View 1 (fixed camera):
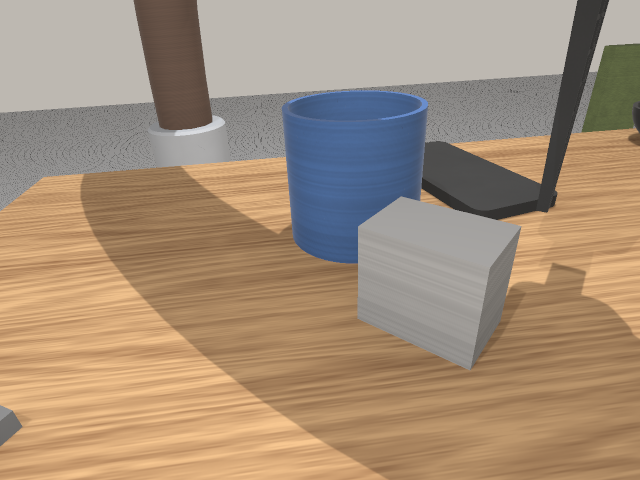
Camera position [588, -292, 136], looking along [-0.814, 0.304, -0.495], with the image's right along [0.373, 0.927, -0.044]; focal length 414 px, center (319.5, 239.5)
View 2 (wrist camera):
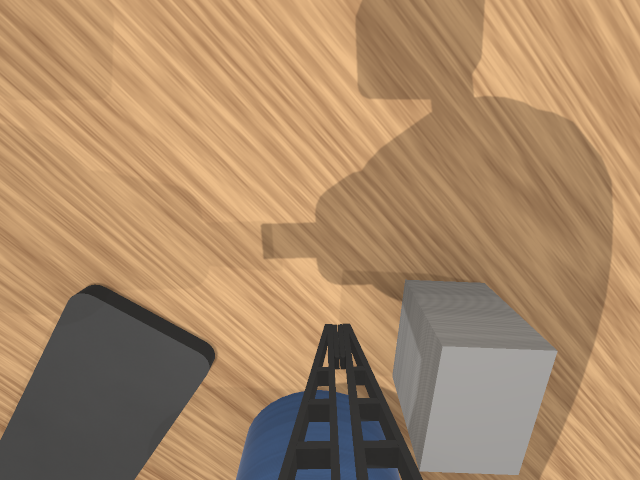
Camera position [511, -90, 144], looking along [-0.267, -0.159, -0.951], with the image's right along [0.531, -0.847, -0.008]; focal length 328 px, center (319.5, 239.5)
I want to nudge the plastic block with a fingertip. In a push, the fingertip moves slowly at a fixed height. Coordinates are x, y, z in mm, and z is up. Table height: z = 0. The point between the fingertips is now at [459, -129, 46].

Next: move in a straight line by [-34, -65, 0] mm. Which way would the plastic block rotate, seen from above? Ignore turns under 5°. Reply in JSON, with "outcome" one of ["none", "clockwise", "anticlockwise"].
{"outcome": "anticlockwise"}

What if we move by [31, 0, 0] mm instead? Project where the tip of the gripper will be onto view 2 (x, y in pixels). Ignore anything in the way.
[389, 259]

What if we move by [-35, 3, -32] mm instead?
[286, 342]

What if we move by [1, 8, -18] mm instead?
[320, 292]

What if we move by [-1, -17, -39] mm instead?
[364, 301]

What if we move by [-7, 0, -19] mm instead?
[325, 316]

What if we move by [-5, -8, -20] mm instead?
[345, 320]
